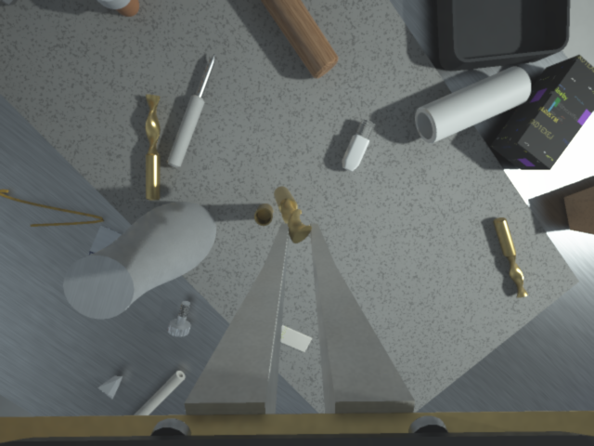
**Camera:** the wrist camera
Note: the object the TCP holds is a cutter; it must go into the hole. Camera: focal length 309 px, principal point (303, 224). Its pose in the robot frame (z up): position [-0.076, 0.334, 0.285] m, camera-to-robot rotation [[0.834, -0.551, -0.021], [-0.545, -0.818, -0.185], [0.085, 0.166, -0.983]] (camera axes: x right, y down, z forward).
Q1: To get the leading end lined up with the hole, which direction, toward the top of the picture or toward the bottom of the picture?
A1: down
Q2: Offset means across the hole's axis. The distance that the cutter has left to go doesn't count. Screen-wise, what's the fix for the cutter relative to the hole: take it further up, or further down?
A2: Take it further down on the screen.
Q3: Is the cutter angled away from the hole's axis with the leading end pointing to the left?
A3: yes
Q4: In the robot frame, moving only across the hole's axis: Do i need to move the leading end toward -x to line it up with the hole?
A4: yes
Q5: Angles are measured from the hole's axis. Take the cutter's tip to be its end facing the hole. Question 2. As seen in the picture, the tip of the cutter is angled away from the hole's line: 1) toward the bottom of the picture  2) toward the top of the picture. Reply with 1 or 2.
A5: 2
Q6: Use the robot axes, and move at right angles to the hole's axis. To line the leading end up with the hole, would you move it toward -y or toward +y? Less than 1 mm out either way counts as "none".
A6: -y
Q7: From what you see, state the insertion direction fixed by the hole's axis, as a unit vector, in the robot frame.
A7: [0.00, 0.00, -1.00]
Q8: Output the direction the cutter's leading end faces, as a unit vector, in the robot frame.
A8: [0.00, 0.17, -0.98]
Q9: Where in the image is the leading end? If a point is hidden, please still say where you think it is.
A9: (281, 193)
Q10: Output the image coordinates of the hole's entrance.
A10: (263, 217)
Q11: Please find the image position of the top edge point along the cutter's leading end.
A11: (281, 187)
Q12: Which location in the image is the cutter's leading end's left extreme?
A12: (275, 193)
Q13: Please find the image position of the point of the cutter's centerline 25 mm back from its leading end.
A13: (285, 202)
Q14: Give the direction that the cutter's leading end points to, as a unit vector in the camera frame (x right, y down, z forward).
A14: [-0.17, -0.31, 0.94]
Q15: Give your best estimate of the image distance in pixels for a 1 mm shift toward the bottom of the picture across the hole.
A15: 1.2
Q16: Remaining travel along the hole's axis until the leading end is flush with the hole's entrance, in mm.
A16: Unclear when looking along the axis: probably 15 to 41 mm. A look from the side would help.
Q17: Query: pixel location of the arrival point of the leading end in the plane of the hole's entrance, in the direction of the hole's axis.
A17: (281, 191)
